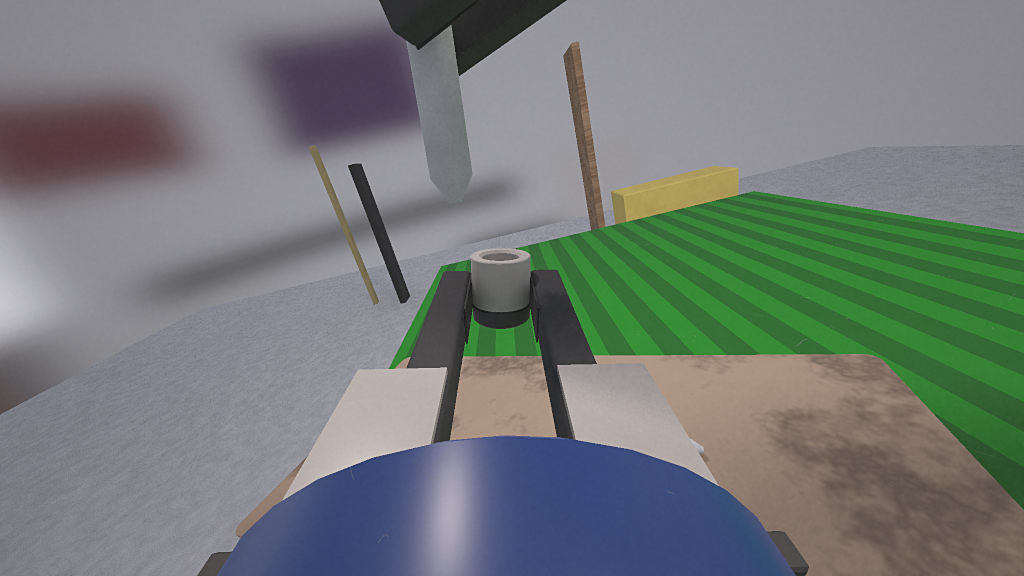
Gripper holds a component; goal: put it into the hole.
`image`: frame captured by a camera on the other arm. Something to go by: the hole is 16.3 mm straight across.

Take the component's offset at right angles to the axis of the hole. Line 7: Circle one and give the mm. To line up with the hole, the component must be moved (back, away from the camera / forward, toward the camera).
Back, away from the camera, 7.1 mm
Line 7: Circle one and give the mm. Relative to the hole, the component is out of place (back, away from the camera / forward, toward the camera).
Forward, toward the camera, 7.1 mm
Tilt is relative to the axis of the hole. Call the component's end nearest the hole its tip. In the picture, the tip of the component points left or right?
right
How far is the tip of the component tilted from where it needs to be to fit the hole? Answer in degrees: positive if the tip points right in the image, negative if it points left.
+6°
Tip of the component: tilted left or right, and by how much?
Right by 6°
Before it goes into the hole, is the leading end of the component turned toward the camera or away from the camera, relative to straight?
toward
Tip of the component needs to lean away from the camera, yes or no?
Yes
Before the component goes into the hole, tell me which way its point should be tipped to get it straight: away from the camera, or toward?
Away
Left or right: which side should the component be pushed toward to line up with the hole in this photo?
right
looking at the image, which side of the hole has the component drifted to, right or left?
left
